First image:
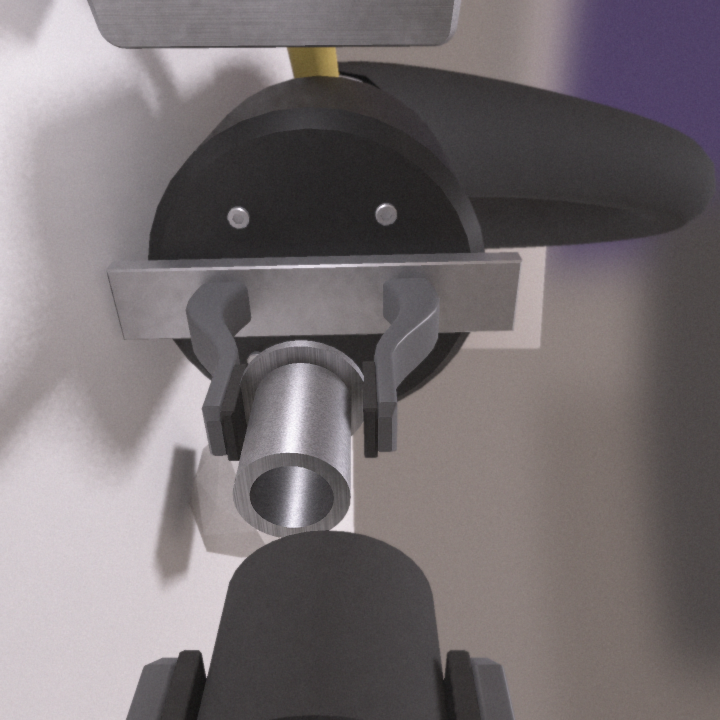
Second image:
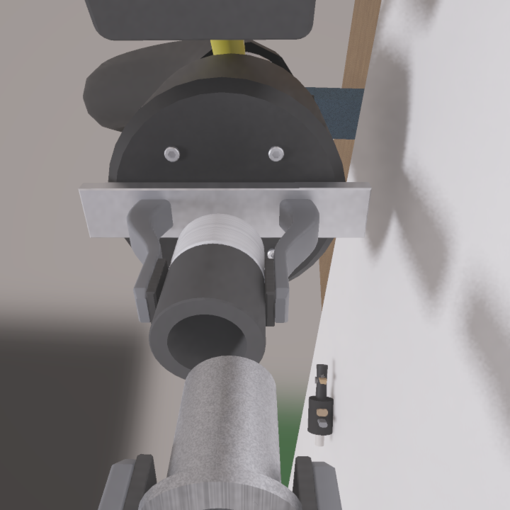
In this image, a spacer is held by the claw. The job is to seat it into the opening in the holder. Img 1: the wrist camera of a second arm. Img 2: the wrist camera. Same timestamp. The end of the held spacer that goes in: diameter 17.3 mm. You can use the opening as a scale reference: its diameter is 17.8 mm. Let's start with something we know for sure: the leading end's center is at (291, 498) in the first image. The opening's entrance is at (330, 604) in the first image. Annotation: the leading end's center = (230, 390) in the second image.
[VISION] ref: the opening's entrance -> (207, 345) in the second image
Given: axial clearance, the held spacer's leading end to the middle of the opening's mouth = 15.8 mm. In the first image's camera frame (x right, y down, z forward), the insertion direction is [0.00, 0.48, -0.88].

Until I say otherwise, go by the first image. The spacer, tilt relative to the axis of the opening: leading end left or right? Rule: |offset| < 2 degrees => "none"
none

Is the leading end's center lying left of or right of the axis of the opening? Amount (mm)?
Left, 7 mm

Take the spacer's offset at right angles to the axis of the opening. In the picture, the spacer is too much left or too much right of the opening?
Too much left

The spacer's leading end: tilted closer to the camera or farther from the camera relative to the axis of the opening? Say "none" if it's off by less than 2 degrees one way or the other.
Farther

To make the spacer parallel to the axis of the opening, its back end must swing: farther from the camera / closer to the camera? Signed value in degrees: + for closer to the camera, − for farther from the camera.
-3

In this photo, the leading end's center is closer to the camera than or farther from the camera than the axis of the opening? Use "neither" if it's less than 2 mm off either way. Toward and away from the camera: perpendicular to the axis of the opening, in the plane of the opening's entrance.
Closer
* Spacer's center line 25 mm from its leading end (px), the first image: (303, 398)
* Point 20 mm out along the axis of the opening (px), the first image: (335, 498)
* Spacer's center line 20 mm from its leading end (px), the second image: (223, 493)
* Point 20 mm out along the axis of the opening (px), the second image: (196, 422)
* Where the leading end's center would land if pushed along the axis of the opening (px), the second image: (234, 332)
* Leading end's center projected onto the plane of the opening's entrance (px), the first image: (279, 584)
